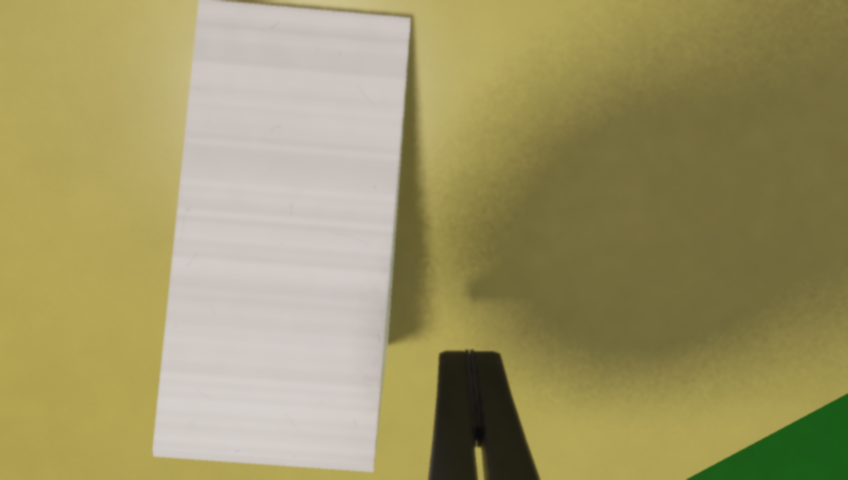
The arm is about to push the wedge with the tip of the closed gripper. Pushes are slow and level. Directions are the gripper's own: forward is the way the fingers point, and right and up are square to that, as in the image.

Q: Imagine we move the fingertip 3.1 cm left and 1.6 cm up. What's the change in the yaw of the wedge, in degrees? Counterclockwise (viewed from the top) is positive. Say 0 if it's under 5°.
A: 0
